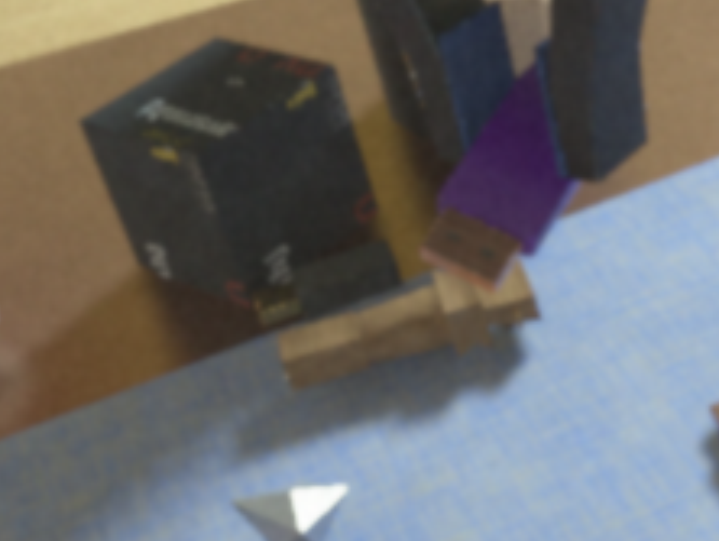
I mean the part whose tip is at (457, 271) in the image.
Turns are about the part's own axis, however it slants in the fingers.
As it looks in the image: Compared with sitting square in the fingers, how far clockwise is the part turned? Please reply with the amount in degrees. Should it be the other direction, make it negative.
27
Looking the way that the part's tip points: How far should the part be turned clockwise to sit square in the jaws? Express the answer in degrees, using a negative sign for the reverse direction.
27
